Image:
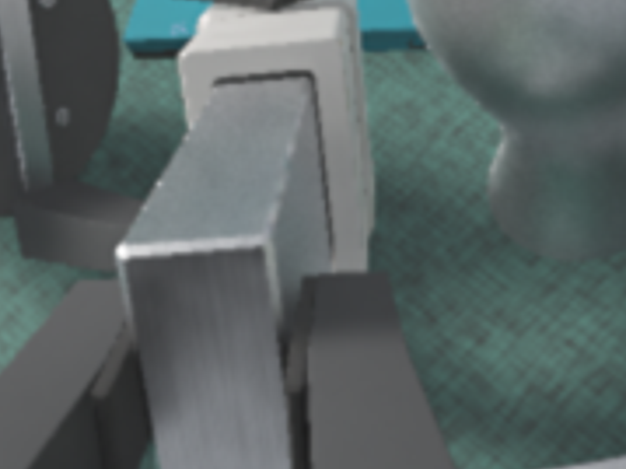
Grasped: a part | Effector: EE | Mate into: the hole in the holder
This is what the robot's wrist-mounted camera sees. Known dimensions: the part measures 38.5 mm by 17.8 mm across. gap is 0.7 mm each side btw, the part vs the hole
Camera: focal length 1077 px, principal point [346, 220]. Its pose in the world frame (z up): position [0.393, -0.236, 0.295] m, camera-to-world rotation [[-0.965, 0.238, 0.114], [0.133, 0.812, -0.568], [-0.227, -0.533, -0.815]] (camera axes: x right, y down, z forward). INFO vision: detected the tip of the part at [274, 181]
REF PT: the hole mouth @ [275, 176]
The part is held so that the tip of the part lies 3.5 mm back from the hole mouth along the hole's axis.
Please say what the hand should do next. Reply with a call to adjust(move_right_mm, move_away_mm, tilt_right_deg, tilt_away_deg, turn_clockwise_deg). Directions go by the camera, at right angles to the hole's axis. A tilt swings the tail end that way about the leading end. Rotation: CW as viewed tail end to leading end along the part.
adjust(-0.1, 0.2, 0, 0, 0)

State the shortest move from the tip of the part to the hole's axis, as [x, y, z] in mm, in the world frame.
[0.1, 0.1, -0.1]

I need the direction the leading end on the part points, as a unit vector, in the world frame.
[0.00, -0.81, -0.58]

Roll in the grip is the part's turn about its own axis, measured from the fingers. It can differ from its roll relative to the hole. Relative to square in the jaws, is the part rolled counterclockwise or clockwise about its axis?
Counterclockwise

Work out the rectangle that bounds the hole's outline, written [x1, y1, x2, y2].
[210, 68, 337, 276]

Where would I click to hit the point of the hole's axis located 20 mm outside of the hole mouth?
[265, 212]

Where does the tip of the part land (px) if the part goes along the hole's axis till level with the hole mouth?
[276, 175]

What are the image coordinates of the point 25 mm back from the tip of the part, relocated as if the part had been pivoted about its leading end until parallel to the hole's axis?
[261, 229]
